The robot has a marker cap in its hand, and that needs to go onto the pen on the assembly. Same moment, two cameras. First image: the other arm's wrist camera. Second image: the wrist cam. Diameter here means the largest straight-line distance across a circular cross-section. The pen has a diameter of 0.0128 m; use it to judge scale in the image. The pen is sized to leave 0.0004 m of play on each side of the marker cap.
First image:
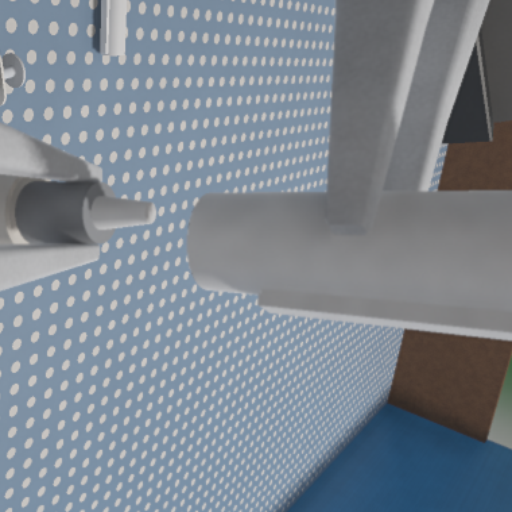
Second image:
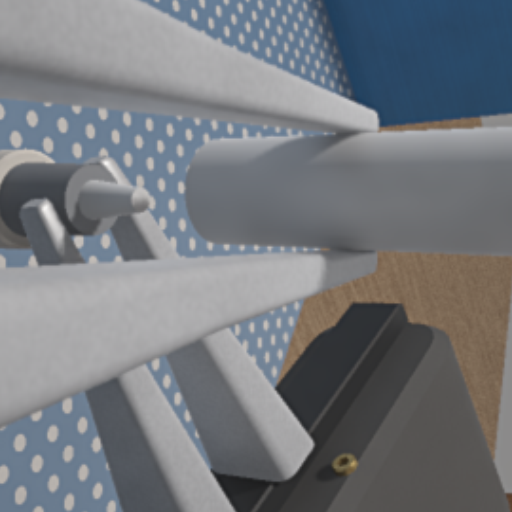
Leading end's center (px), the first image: (208, 241)
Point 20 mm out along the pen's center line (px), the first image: (260, 212)
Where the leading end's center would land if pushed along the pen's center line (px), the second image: (162, 191)
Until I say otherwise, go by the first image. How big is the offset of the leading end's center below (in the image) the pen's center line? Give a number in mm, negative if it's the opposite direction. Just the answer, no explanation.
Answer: 4.7
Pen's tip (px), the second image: (141, 200)
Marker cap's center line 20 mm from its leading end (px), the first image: (335, 246)
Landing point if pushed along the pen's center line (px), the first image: (146, 239)
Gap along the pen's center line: 11.9 mm
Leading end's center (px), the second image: (219, 191)
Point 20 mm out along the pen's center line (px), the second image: (240, 200)
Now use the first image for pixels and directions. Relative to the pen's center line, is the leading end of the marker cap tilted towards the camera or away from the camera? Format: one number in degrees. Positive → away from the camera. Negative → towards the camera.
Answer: 0.5
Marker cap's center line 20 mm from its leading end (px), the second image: (329, 191)
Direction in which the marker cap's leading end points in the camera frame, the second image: [-0.84, 0.00, 0.54]
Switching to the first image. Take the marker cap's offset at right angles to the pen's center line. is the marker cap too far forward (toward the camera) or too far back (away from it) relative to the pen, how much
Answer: too far forward, 1.2 mm
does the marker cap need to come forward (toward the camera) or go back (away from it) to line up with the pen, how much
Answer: back, 1.2 mm
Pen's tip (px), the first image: (150, 212)
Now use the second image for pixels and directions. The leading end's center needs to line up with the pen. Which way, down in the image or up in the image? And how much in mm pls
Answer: 1.3 mm down
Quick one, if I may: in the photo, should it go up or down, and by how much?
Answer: Down, 1.3 mm
